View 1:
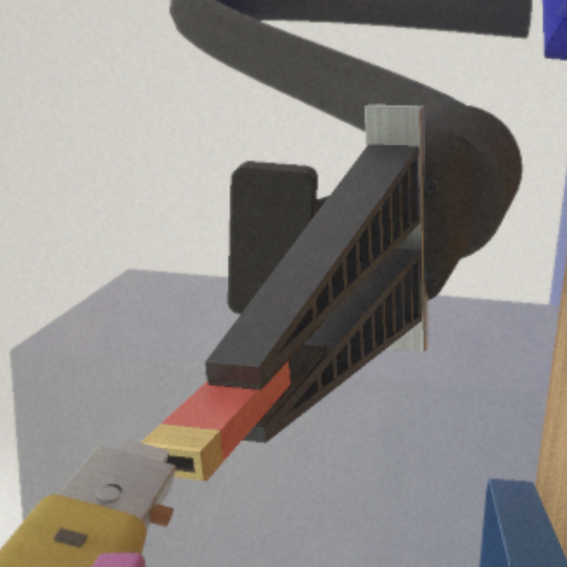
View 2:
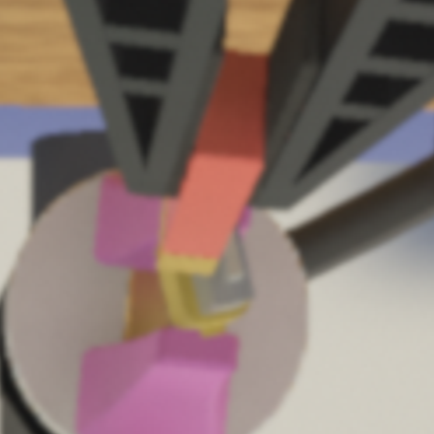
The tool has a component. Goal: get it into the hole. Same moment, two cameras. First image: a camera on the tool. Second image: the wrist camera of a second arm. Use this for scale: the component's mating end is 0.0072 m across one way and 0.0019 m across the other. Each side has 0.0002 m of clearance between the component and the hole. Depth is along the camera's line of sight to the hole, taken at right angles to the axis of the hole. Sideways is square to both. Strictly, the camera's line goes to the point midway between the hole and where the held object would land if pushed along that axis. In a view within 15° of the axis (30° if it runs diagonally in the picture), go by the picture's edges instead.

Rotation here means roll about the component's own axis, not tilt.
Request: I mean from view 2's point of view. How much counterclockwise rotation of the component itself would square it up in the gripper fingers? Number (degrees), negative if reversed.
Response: -19
